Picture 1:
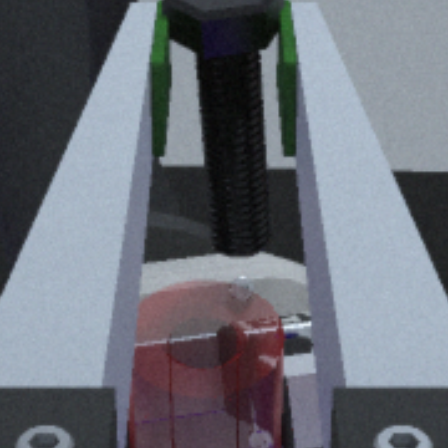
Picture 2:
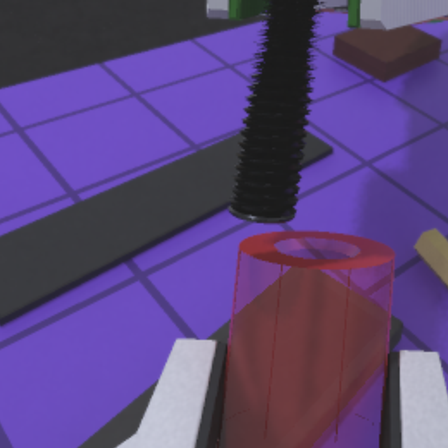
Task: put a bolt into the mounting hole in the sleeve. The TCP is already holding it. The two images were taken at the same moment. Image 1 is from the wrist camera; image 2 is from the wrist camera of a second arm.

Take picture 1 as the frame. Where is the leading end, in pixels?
(241, 240)

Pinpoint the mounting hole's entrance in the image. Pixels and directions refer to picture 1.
(203, 335)

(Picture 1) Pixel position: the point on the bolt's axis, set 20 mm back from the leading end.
(233, 136)

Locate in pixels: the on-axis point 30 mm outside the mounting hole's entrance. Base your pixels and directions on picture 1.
(202, 182)

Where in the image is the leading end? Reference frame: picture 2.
(261, 214)

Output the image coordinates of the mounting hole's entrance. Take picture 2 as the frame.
(317, 248)

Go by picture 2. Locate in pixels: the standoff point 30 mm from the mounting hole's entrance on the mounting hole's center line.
(334, 59)

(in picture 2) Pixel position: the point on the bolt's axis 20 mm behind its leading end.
(283, 74)

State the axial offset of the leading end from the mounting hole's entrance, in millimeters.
7.0

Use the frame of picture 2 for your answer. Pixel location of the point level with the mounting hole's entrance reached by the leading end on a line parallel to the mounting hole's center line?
(256, 266)

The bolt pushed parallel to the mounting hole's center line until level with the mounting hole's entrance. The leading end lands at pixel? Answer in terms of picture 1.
(240, 272)

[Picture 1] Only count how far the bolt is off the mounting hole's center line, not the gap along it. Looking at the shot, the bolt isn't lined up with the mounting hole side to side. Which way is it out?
Right

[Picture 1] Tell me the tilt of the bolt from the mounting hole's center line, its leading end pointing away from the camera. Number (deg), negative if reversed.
-3

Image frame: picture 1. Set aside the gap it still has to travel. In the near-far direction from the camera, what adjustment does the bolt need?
Move it nearer the camera.

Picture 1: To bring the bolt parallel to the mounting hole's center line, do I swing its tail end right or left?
right

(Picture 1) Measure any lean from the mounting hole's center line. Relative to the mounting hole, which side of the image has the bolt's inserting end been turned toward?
Right

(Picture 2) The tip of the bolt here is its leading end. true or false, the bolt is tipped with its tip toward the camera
false

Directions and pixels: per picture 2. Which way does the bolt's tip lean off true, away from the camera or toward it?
Away

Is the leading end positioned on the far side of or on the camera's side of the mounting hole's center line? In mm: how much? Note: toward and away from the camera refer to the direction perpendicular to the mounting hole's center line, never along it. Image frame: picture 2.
12.5 mm to the camera's side

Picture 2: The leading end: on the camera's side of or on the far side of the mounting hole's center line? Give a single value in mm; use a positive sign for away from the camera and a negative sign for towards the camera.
-12.5

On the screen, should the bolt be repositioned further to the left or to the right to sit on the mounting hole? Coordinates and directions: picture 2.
It should be repositioned further to the right.
